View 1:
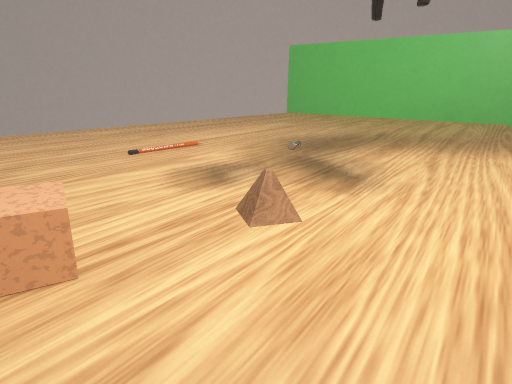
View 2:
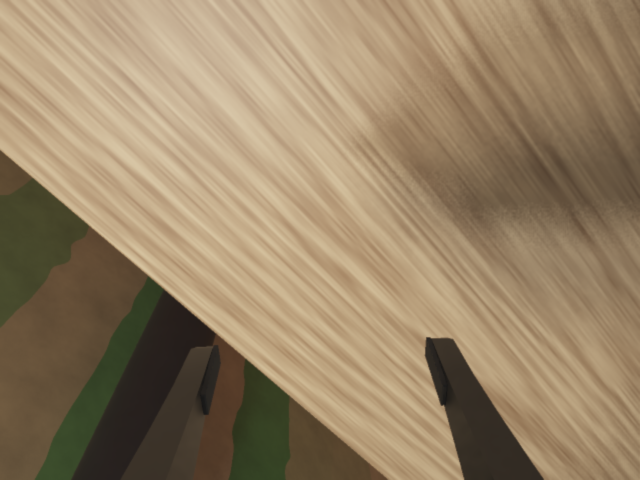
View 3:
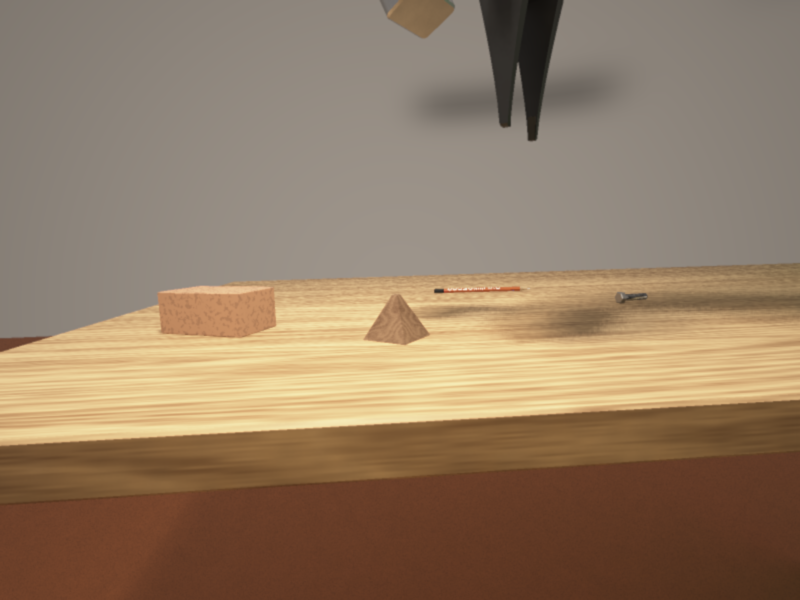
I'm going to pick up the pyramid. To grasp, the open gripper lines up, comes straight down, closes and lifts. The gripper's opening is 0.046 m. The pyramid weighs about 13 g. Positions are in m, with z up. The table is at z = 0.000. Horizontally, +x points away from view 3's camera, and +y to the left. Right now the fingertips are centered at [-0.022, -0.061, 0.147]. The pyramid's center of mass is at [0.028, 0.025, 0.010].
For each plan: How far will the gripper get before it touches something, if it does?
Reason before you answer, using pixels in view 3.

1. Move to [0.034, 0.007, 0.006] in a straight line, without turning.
Path of the gripper's tip: [519, 134] to [418, 327]
Height above the table: 0.147 m to 0.006 m
After 0.159 m, a finger hits the pyramid at [403, 325].
Answer: About 0.159 m
